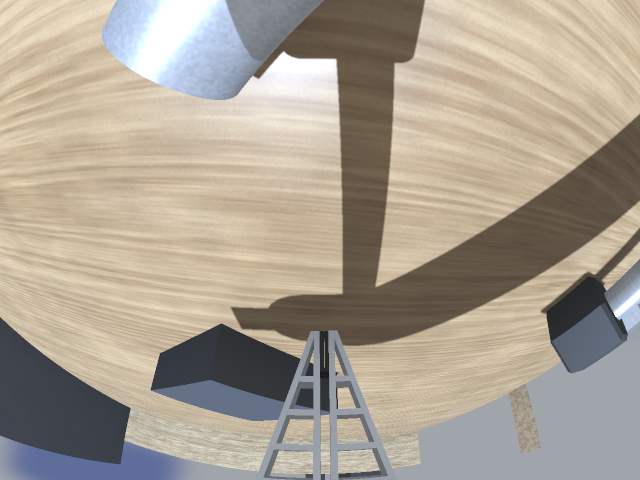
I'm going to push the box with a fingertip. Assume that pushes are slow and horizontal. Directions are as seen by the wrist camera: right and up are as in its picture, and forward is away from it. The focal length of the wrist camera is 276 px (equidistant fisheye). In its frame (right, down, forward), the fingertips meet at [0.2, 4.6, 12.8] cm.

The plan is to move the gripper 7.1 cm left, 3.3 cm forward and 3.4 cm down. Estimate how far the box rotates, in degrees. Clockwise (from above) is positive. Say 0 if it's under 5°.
-24

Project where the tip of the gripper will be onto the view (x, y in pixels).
[216, 361]

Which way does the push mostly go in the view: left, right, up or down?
left

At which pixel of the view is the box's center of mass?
[240, 386]

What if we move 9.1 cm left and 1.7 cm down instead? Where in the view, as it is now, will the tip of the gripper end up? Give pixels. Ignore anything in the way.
[161, 353]

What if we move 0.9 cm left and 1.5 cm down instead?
[305, 362]

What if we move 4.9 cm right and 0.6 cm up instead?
[421, 319]

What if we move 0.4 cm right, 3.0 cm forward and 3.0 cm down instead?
[329, 364]
